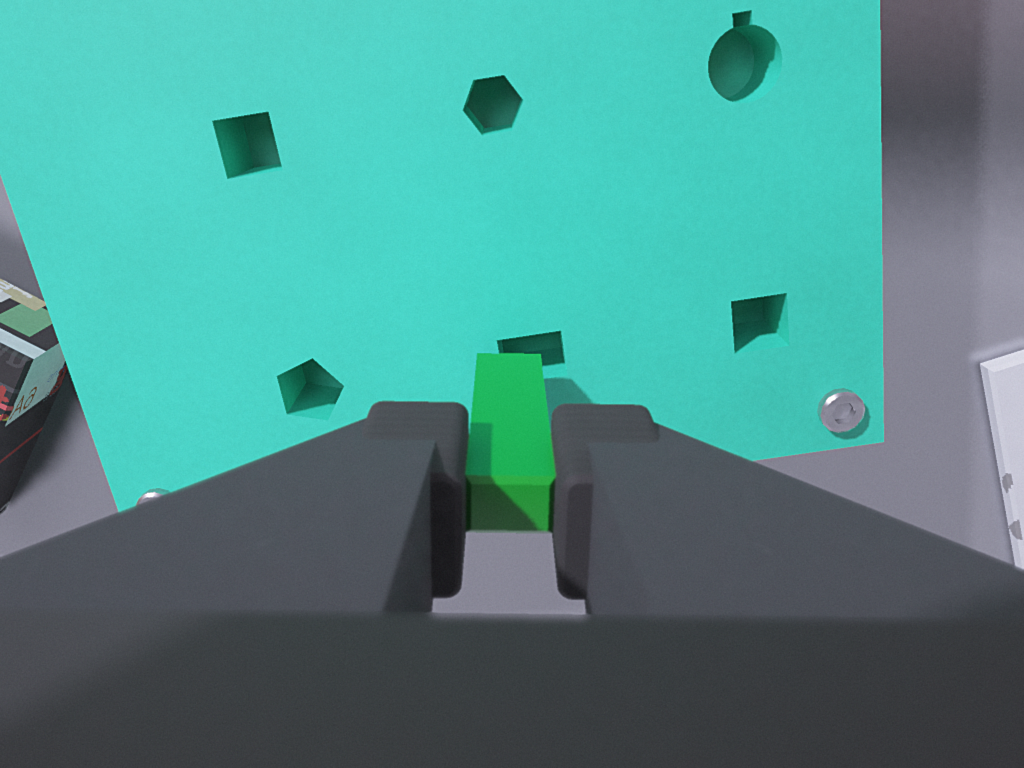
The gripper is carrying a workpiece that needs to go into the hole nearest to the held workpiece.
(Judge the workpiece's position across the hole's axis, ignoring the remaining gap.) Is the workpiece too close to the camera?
No.
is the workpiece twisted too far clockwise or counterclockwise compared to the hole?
clockwise
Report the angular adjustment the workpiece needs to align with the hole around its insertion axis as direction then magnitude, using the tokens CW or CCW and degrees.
CCW 10
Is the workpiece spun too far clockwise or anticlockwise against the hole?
clockwise
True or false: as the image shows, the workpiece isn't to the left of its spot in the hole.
False
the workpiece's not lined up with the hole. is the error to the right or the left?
to the left
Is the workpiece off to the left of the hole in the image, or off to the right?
It's off to the left.
